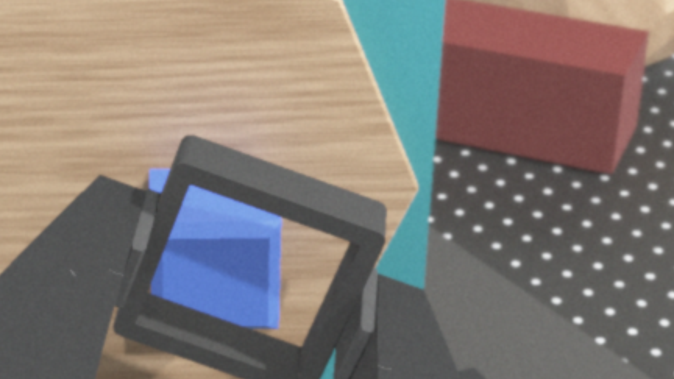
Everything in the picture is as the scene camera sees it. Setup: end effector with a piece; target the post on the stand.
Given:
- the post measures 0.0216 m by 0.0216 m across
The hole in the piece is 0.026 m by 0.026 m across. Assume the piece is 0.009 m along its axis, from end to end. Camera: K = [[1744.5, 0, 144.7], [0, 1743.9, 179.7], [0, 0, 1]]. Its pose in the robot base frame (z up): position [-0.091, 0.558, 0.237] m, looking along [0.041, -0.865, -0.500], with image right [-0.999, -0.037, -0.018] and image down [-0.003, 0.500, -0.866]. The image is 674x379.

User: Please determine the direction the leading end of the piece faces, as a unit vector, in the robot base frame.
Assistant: [-0.11, -0.99, -0.01]
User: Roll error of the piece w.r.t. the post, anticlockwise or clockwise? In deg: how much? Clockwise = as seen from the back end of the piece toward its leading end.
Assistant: Clockwise, 19.0°
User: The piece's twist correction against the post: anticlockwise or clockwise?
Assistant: The twist correction is anticlockwise.
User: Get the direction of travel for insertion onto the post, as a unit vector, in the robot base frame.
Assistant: [0.04, -1.00, 0.00]
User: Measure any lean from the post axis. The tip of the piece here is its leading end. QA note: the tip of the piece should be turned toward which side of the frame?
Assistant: Left
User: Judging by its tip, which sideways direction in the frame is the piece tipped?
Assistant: Right
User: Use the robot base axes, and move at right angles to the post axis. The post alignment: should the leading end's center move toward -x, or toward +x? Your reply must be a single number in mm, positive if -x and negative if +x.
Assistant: -4
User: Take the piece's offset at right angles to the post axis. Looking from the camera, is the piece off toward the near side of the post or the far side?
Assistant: Near side
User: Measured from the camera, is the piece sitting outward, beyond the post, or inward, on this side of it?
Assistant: Inward
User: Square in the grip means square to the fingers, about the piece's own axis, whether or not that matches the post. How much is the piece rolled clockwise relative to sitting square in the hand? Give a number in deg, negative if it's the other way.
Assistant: 0.0
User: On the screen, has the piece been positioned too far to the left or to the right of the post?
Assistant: It has been positioned too far to the right.
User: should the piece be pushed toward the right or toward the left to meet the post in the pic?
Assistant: toward the left
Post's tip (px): (215, 283)
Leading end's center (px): (250, 253)
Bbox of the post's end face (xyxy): [162, 237, 269, 327]
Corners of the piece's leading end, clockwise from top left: (184, 130), (390, 204), (312, 367), (119, 299)
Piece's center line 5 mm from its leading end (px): (247, 270)
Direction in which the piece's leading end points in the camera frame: [0.14, -0.49, 0.86]
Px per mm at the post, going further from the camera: 5.0
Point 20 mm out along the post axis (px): (220, 353)
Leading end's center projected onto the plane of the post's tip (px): (244, 186)
